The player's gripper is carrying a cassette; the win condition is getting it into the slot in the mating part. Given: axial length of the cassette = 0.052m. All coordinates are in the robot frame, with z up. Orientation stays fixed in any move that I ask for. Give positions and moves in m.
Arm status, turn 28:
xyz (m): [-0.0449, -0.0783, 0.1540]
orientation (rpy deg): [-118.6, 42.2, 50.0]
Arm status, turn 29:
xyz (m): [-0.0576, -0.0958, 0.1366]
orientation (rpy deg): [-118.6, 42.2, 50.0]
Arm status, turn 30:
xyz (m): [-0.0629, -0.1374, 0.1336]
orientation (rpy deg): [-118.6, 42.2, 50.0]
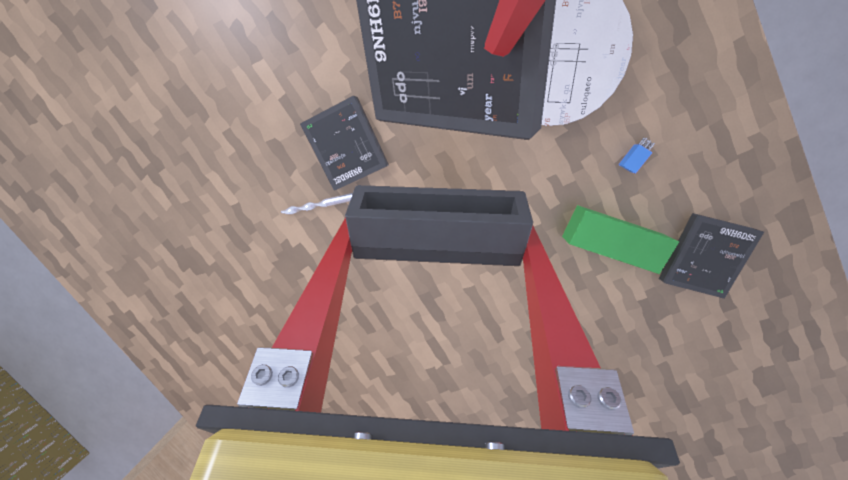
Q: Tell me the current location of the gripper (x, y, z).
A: [-0.0629, -0.1374, 0.1336]
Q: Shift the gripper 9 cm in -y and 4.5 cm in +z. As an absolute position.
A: [-0.0629, -0.2274, 0.1786]
